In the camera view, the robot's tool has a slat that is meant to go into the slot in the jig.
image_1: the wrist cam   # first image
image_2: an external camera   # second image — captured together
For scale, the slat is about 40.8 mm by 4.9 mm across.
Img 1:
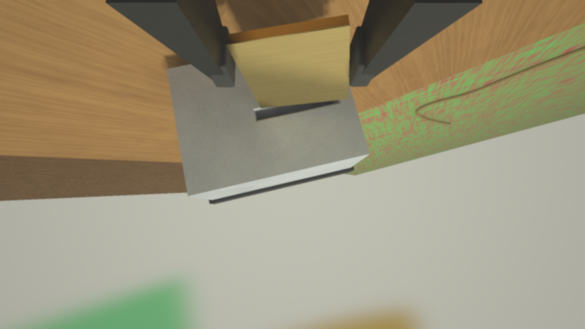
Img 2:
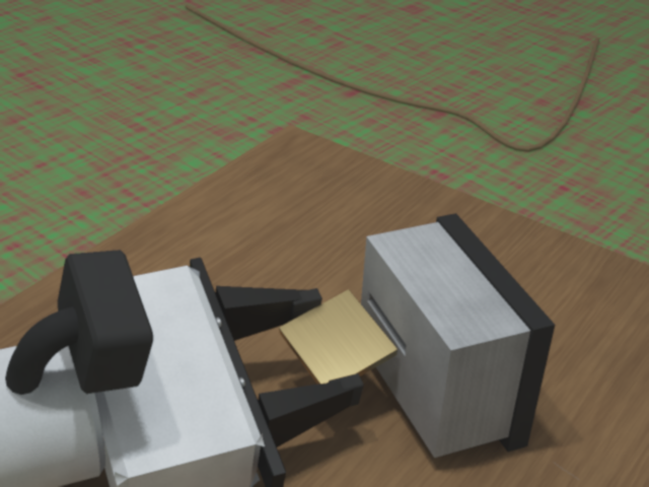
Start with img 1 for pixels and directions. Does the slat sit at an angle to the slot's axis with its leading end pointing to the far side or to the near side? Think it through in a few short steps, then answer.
Leading end at (303, 99)
30 mm back along its center line: (290, 51)
If it were straight, that would be at (308, 63)
The difference has a component of 12.0 px to the far side
At about 2.57 px/mm, that's 12.0 / 2.57 = 4.7 mm
Its tail end leans asin(4.7 / 30) = 9° that way, so its leading end points to the near side
Final answer: Near side
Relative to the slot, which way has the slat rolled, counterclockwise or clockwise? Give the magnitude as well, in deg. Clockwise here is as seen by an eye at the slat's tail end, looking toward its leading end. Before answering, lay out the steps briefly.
Across its leading end, its midline runs from (261, 104) to (348, 94)
Matched to the slot, that would run from (261, 112) to (346, 86)
So it's rolled about 12° clockwise
Final answer: Clockwise, 12 deg
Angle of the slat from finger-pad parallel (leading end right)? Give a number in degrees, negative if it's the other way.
12
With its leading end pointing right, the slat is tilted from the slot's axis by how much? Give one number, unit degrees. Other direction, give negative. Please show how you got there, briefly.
Leading end at (303, 99)
30 mm back along its center line: (290, 51)
If it were straight, that would be at (308, 63)
The difference has a component of 19.1 px left
At about 2.82 px/mm, that's 19.1 / 2.82 = 6.8 mm
Its tail end leans asin(6.8 / 30) = 13° that way, so its leading end points right
Final answer: 13
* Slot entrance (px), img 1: (297, 106)
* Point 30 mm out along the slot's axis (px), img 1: (300, 74)
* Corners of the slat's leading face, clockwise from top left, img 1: (261, 99), (347, 90), (348, 99), (260, 108)
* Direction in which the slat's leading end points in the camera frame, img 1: [0.19, 0.35, 0.92]
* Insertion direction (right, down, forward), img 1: [-0.02, 0.18, 0.98]
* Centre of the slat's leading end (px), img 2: (372, 321)
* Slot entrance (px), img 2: (385, 322)
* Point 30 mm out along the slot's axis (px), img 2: (327, 335)
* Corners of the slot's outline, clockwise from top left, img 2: (368, 292), (405, 345), (404, 353), (367, 300)
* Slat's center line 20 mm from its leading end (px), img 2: (337, 341)
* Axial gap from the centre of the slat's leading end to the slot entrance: 5.6 mm
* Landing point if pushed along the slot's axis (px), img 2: (383, 318)
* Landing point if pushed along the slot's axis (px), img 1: (302, 104)
